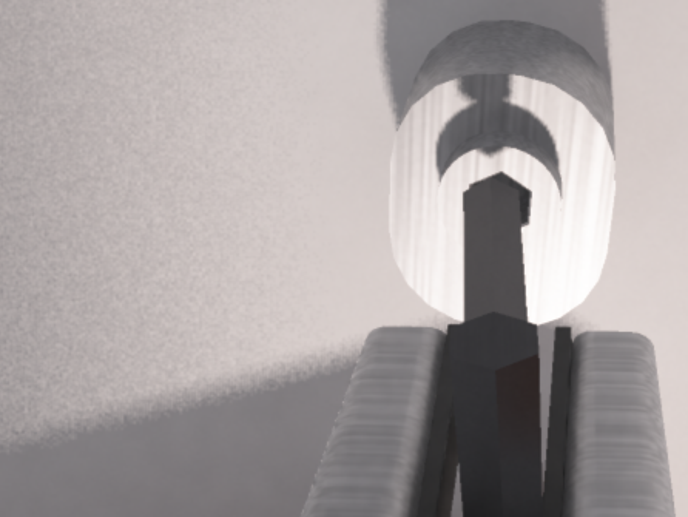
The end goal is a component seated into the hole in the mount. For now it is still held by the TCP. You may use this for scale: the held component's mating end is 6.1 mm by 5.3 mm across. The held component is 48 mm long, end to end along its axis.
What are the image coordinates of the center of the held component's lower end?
(491, 203)
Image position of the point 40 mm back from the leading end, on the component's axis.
(502, 478)
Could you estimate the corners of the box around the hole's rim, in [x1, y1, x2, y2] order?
[469, 174, 529, 233]
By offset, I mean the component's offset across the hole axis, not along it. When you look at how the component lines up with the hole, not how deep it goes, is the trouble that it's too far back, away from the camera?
No
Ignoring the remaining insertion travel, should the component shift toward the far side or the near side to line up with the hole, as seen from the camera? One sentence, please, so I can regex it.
It should shift toward the far side.
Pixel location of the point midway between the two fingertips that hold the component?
(511, 352)
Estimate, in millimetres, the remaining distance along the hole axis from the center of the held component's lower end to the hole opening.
6 mm
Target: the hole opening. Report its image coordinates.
(499, 204)
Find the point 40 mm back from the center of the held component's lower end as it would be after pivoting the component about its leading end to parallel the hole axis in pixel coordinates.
(450, 450)
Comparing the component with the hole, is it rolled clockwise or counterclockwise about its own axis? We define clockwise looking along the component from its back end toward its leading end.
counterclockwise
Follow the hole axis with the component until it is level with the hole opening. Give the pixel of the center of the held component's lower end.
(495, 177)
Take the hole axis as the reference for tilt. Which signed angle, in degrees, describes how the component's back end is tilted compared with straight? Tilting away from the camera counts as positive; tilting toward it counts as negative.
+2.7°
